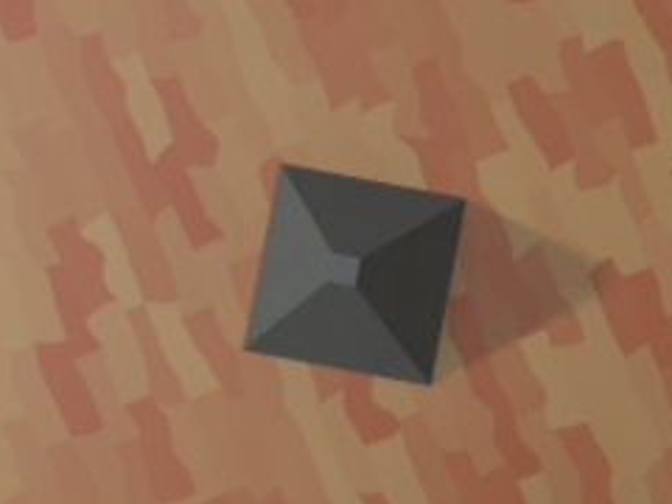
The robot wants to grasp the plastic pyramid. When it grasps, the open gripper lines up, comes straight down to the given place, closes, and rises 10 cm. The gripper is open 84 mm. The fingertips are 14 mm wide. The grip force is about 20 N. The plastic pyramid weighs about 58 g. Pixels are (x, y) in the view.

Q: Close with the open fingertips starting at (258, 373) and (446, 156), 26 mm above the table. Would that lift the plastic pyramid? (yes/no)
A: no
